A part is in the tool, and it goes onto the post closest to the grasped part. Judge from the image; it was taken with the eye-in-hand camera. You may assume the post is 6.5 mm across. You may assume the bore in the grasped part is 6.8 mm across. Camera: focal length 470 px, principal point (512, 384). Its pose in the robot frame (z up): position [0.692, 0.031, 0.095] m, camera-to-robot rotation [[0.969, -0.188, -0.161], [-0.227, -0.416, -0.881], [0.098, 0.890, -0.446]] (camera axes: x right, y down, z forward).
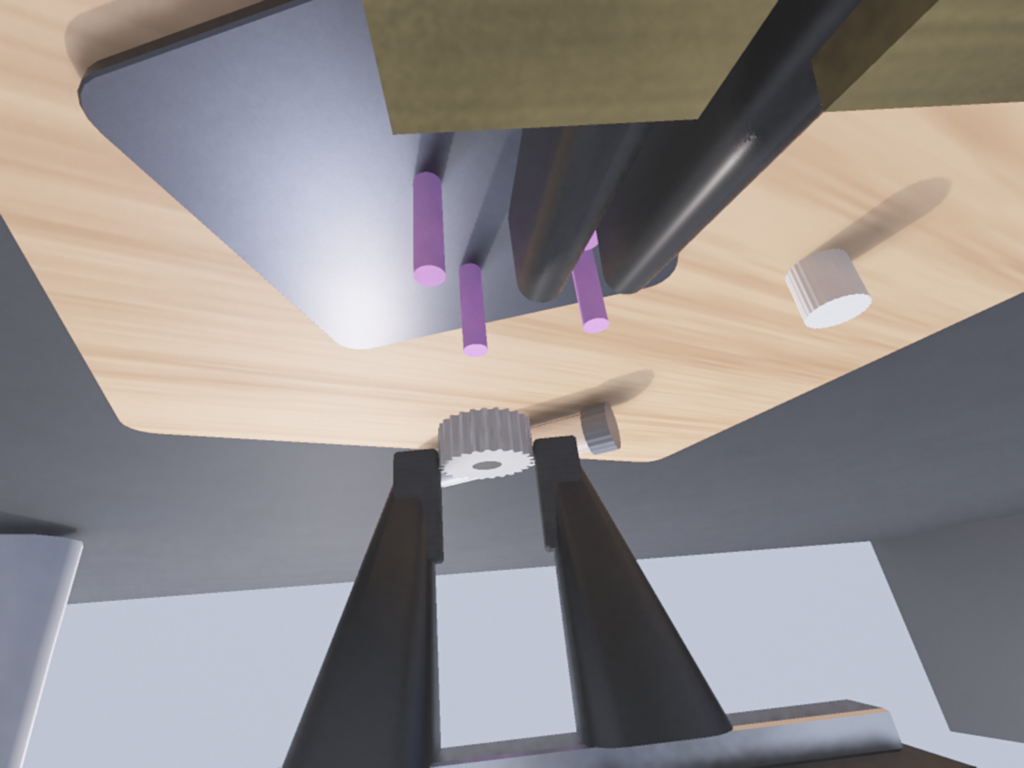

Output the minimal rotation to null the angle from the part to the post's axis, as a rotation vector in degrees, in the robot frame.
[0, 0, 0]
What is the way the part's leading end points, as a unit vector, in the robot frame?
[0.00, 0.00, -1.00]
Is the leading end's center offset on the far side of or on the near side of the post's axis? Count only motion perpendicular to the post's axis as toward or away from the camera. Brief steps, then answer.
Leading end at (484, 426), post at (475, 350)
Gap along the axis ≈ 23.1 mm
Pushed straight on, it lands at (477, 341)
Its miss has a component of 8.8 px to the near side
Scale that way ≈ 2.02 px/mm
Offset = 8.8 / 2.02 = 4.4 mm
Answer: near side
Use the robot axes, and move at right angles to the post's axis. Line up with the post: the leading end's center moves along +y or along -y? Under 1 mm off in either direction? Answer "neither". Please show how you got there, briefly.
Move right ≈ -0.7 mm, along [0.97, -0.26, 0.00]
Move to the far side ≈ 4.3 mm, along [-0.26, -0.97, 0.00]
y: -0.7 × -0.26 + 4.3 × -0.97 = -4.0 mm
Answer: -y
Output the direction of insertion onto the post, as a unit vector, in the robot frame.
[0.00, 0.00, -1.00]
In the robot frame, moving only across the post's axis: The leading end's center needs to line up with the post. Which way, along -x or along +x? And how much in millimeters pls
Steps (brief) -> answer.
Move right ≈ -0.7 mm, along [0.97, -0.26, 0.00]
Move to the far side ≈ 4.3 mm, along [-0.26, -0.97, 0.00]
x: -0.7 × 0.97 + 4.3 × -0.26 = -1.8 mm
Answer: 1.8 mm -x
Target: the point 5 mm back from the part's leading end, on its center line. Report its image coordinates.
(485, 446)
